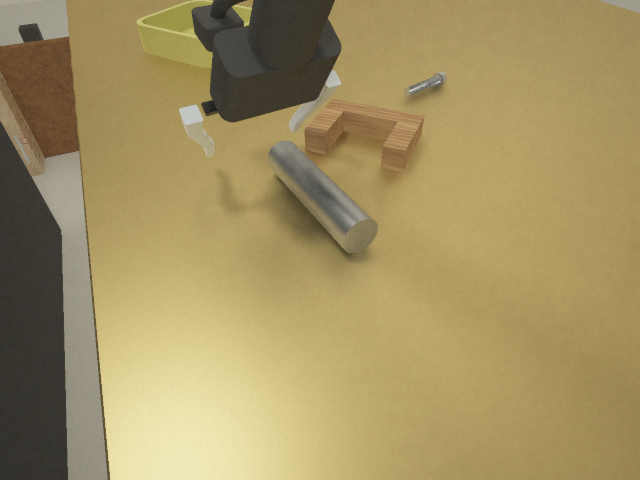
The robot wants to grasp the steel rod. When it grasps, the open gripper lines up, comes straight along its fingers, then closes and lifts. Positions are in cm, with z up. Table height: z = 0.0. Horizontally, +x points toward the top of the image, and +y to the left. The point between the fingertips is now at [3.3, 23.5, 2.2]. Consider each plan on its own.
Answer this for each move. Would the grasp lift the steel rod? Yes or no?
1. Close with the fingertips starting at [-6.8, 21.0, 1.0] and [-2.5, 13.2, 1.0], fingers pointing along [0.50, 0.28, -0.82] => Yes
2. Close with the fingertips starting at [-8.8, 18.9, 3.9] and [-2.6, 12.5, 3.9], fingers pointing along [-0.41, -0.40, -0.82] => No
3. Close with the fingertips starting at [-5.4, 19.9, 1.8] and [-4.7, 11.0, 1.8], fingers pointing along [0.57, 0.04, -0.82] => No
